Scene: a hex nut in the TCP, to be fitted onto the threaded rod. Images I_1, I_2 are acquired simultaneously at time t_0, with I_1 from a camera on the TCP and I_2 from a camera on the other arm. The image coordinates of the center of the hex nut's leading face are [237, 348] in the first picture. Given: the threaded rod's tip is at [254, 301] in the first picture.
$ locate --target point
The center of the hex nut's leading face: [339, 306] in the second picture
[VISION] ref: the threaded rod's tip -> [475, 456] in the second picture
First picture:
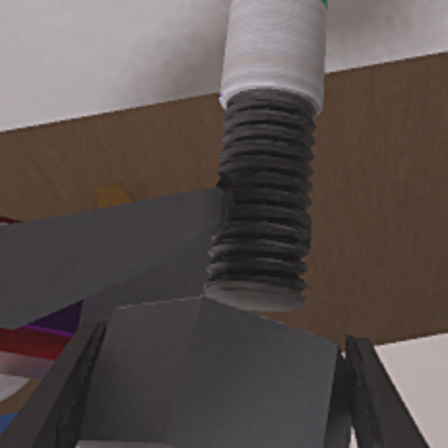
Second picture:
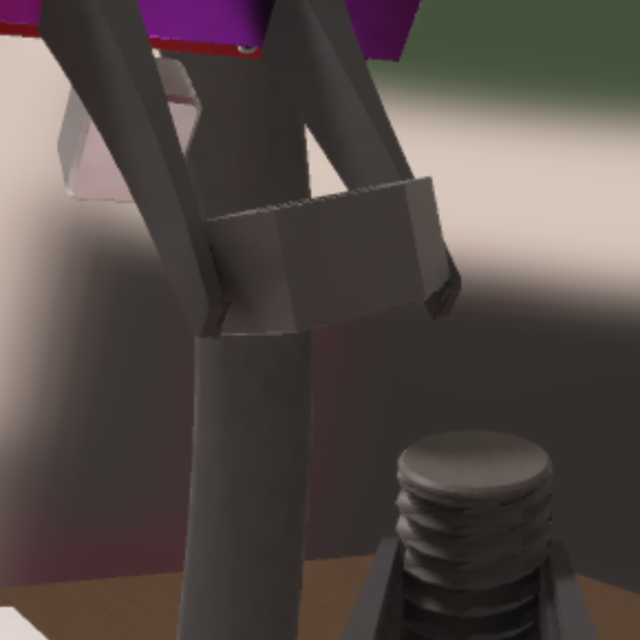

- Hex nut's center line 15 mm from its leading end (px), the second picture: [321, 210]
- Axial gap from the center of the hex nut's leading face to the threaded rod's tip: 12.7 mm
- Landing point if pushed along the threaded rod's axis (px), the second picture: [338, 387]
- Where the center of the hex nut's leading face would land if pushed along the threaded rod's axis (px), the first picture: [245, 257]
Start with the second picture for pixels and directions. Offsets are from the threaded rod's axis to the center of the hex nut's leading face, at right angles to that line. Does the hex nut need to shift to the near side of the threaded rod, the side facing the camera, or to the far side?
near
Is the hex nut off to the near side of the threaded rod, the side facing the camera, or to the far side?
far
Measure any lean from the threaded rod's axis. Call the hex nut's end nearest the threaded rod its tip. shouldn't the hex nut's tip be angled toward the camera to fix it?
no
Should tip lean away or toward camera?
away
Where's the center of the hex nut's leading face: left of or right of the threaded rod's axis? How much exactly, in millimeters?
Left, 19.0 mm
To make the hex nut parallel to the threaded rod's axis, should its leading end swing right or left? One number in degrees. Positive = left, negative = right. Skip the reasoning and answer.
11.7
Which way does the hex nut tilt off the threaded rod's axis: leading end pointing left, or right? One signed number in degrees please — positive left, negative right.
-11.7
